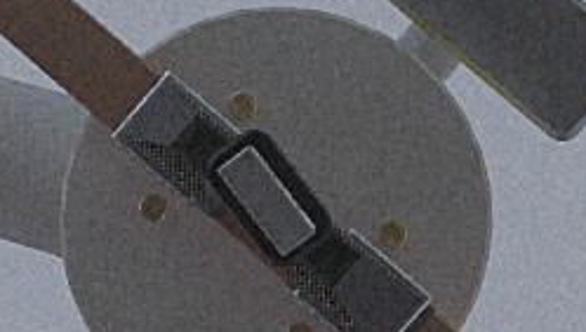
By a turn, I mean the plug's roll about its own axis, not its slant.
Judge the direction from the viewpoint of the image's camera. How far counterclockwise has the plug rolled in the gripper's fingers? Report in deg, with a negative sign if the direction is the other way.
-11
